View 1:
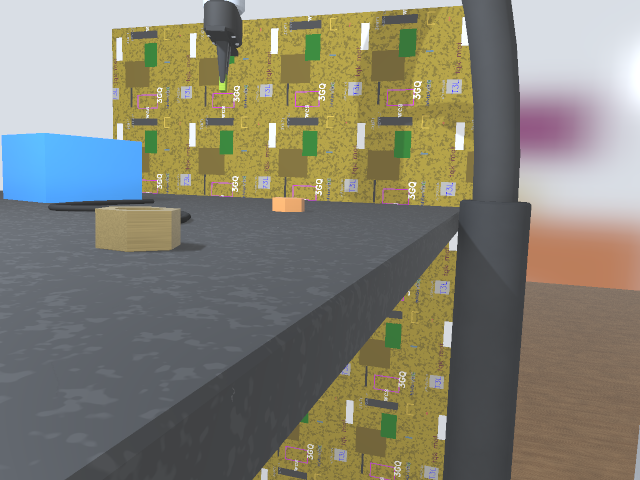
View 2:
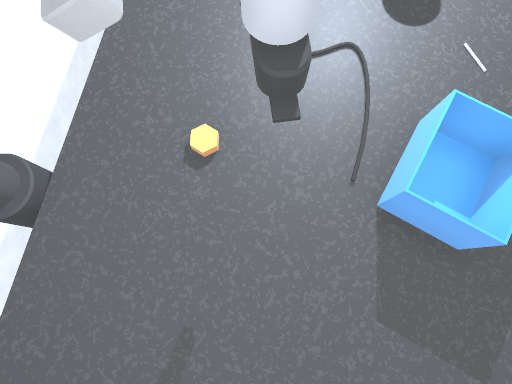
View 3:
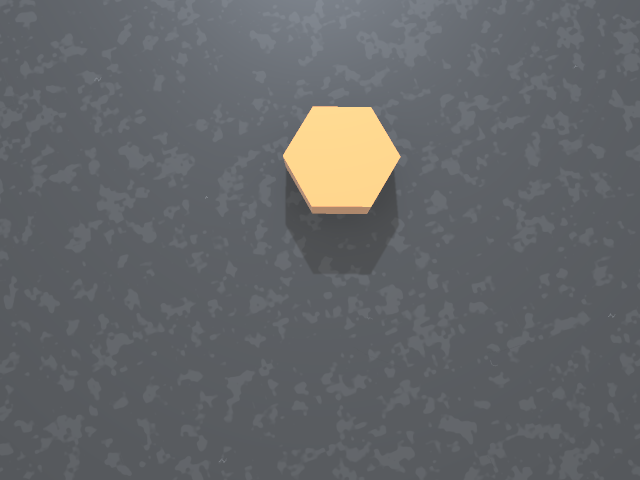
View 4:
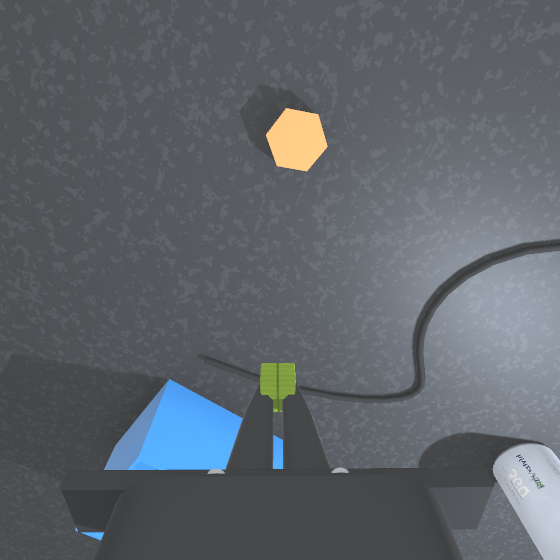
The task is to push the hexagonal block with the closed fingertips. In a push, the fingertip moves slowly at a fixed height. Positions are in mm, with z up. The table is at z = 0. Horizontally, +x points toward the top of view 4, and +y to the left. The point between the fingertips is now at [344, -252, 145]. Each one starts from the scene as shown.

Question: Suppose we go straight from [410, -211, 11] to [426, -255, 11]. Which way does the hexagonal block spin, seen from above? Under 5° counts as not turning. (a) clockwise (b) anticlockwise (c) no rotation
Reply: c

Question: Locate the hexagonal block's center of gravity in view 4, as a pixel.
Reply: [296, 139]

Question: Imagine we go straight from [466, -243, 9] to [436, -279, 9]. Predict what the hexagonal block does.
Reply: It slides, and turns clockwise by about 40° (seen from above).

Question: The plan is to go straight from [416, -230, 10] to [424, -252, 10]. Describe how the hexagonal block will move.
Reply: It slides along with almost no turn.
